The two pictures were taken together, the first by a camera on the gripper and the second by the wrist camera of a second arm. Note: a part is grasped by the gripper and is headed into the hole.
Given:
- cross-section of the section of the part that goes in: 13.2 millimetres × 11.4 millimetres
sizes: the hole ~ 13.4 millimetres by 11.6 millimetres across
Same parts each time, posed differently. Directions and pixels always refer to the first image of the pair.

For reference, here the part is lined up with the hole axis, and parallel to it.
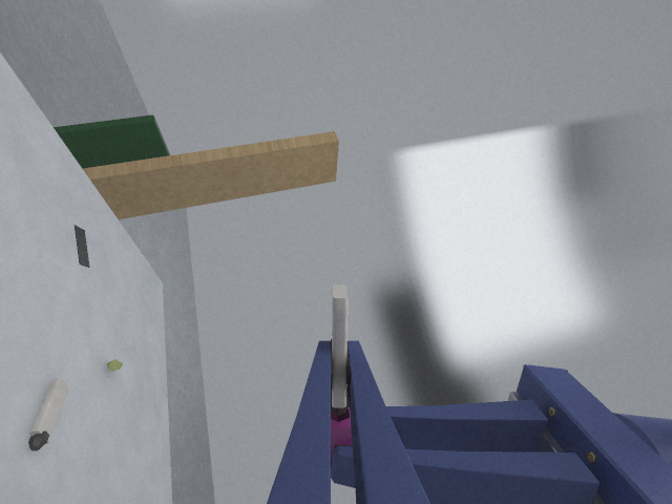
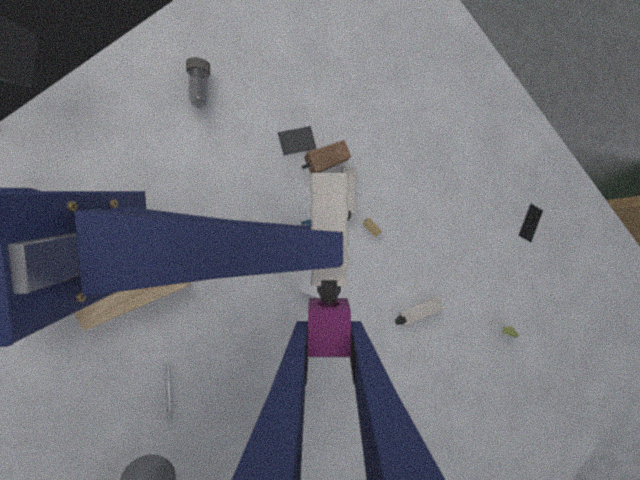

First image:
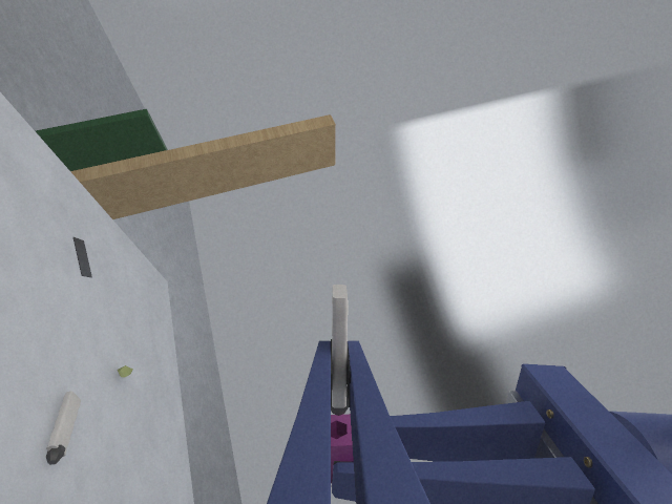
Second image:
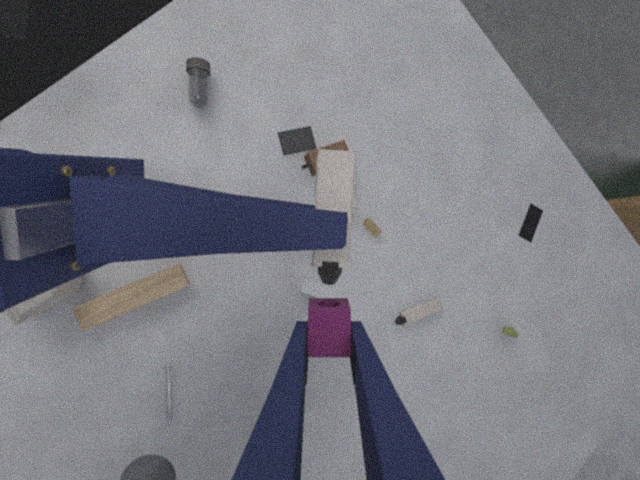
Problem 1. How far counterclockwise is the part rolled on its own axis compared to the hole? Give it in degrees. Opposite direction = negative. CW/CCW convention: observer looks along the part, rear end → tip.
0
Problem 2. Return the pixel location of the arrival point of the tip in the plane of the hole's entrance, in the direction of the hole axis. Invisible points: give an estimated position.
(339, 429)

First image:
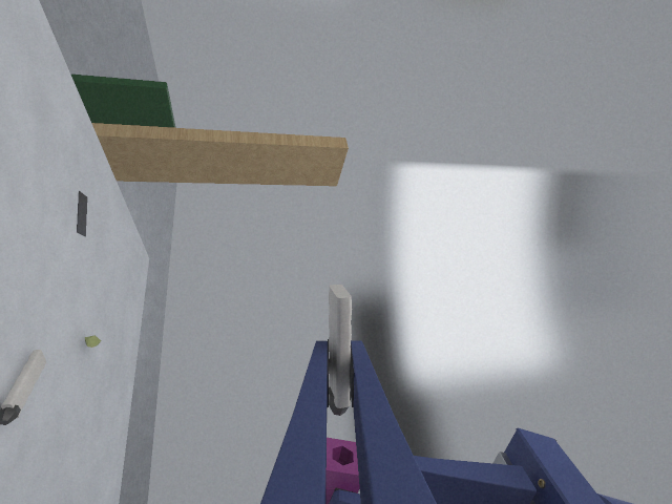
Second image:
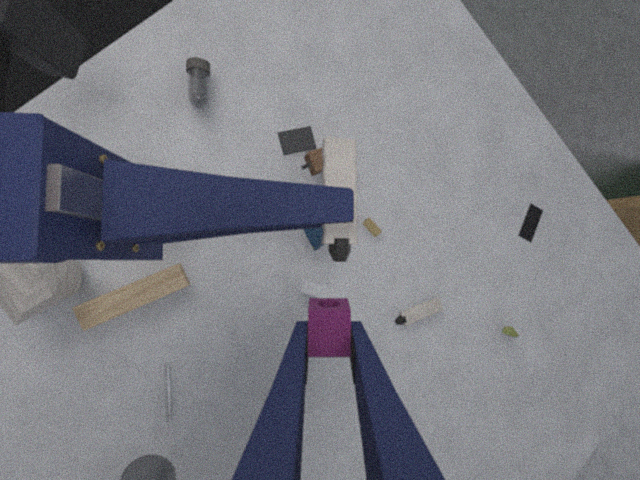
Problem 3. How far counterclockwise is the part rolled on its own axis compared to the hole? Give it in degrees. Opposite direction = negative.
+14
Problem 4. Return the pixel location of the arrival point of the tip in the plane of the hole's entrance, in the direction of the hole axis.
(330, 444)

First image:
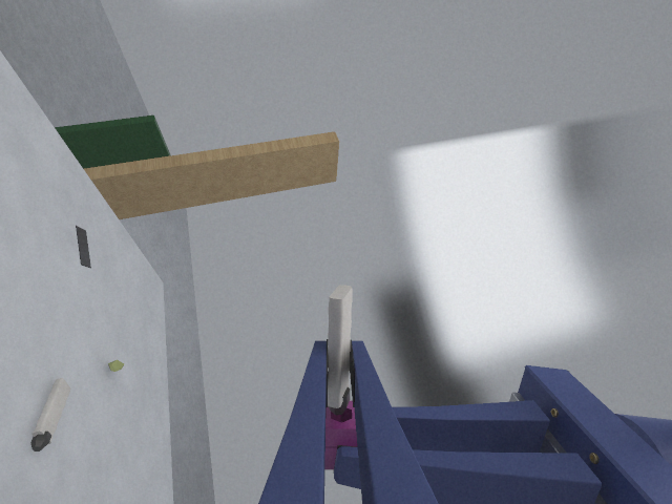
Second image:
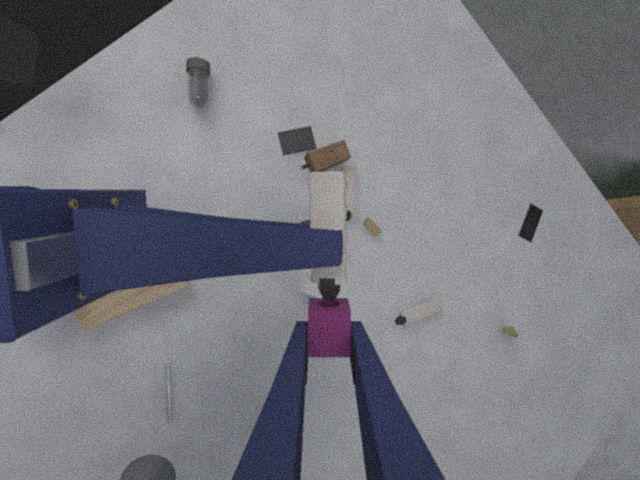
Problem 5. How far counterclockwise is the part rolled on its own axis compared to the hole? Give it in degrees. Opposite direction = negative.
-18
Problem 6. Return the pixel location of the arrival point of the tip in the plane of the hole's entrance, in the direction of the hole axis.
(337, 413)

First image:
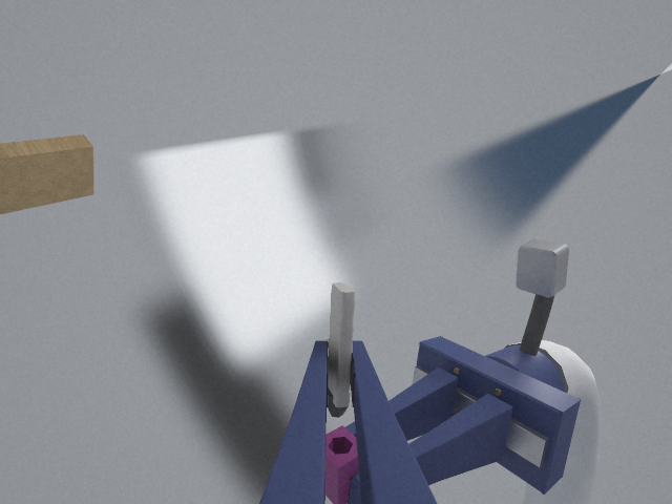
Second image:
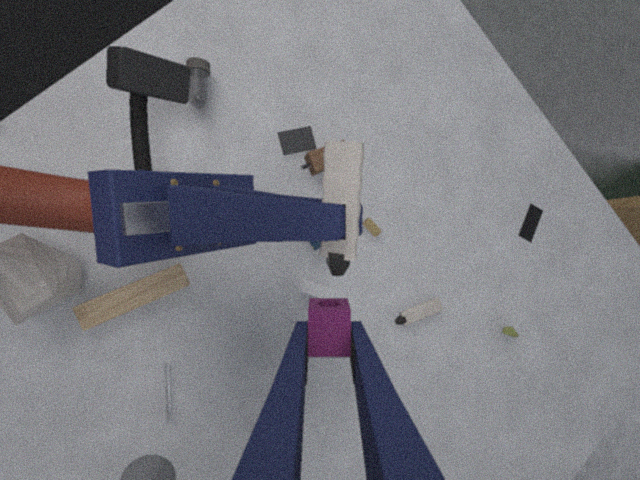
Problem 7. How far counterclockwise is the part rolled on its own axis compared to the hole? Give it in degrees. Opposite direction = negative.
-20
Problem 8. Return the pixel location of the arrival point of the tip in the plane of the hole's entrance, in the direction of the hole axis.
(336, 440)
